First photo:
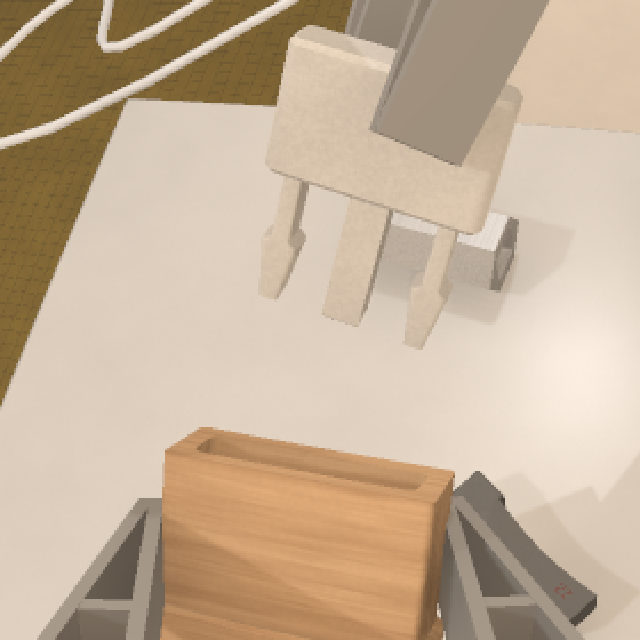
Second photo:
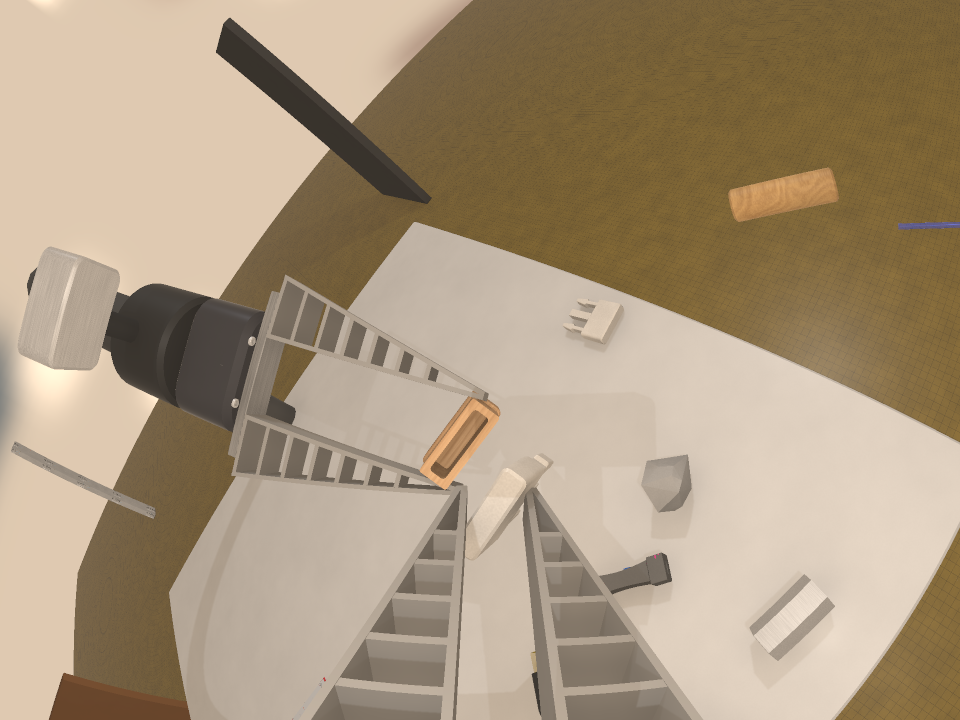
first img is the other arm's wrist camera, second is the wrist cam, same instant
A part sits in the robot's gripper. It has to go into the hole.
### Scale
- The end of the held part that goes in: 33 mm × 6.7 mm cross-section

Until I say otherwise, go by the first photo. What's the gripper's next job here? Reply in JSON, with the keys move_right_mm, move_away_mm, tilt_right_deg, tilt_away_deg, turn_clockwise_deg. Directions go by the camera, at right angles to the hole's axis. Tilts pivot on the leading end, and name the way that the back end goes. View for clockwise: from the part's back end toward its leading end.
{"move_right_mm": -3.4, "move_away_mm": -33.1, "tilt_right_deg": -8, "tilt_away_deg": 21, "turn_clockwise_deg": 4}

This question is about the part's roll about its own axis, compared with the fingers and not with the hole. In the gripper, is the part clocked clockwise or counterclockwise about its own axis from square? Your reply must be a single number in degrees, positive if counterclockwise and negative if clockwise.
-30

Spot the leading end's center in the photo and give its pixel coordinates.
(344, 313)

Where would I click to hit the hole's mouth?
(310, 462)

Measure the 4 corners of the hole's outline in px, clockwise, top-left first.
(192, 450), (213, 435), (429, 474), (416, 491)

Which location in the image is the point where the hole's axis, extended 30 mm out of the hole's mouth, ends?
(326, 263)

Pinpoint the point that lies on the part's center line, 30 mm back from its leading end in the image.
(383, 159)

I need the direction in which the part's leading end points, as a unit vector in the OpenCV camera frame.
[-0.18, 0.85, 0.49]

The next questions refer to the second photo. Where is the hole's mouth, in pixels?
(459, 444)

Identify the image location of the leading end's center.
(528, 484)

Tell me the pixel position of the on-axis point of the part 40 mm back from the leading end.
(495, 511)

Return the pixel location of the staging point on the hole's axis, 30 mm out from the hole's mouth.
(455, 457)

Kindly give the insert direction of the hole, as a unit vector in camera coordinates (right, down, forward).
[0.00, 0.01, 1.00]

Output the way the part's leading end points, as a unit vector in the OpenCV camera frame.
[0.38, -0.01, 0.93]

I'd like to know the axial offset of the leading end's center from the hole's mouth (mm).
16 mm

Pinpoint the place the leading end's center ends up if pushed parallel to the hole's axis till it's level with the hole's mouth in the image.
(525, 476)

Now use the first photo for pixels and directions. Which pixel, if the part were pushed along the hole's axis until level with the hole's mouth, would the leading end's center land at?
(336, 402)

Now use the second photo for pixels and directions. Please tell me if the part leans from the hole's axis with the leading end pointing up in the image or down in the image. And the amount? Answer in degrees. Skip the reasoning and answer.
up, 1°

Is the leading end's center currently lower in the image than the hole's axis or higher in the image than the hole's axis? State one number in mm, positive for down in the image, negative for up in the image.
15
